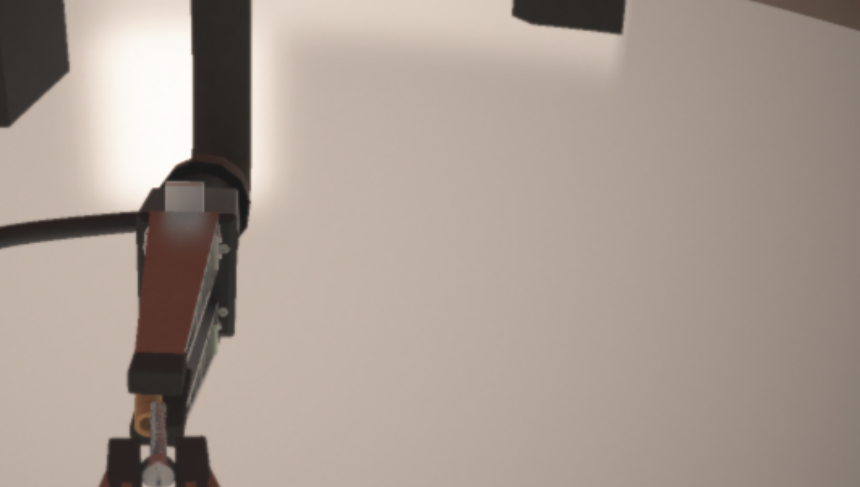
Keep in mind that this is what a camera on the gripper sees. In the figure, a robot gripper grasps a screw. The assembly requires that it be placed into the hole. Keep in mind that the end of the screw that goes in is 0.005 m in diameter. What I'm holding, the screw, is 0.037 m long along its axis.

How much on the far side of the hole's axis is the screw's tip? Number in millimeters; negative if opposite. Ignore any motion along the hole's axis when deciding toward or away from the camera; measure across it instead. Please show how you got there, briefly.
Tip at (158, 406), hole at (148, 425)
Gap along the axis ≈ 3.3 mm
Pushed straight in, it lands at (157, 400)
Its miss has a component of 24.2 px to the near side
Scale that way ≈ 2.5 px/mm
Offset = 24.2 / 2.5 = 9.7 mm
So: -9.7

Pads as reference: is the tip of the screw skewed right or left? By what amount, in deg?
Right, 1°

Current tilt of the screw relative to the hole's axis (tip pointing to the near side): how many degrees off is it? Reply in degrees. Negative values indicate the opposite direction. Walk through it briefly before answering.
If it were straight, the screw would be seen about 34° from end-on
It's seen about 32° from end-on
Its tail end leans 34 - 32 = 2° to the near side, so its tip points to the far side
So: -2

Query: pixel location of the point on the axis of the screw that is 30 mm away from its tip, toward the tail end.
(158, 462)

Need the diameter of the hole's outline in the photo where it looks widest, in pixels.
18 px

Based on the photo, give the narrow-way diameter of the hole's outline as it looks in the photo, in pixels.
14 px

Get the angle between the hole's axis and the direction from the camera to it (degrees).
36°

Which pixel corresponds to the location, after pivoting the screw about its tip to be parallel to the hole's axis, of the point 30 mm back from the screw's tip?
(159, 466)
